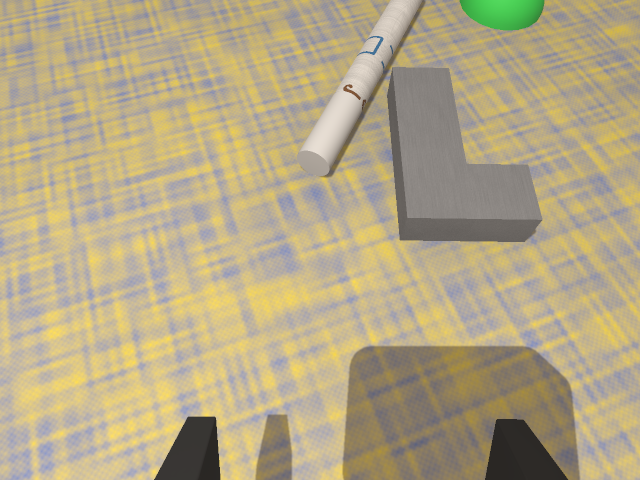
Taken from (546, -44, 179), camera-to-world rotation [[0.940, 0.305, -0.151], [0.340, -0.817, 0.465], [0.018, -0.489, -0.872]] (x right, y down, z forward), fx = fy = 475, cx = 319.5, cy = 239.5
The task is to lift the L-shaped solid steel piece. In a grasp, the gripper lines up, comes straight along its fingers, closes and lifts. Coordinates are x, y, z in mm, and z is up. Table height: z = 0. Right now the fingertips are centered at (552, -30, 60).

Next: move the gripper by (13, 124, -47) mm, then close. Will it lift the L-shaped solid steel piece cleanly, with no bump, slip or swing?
Yes

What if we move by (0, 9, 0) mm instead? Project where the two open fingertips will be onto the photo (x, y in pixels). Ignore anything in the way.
(235, 413) and (496, 415)
